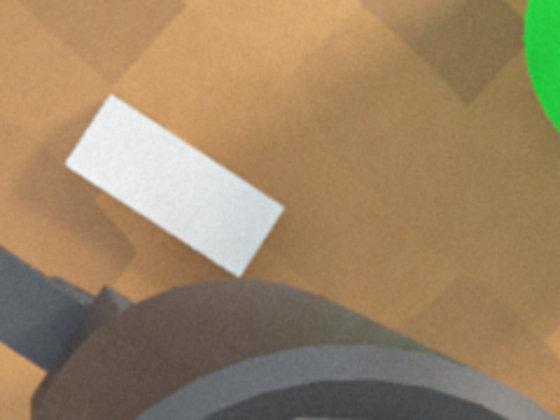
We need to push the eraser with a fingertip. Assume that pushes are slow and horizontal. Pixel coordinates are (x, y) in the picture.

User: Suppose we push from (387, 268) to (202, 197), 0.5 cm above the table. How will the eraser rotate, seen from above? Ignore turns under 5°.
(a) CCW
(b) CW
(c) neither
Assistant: c
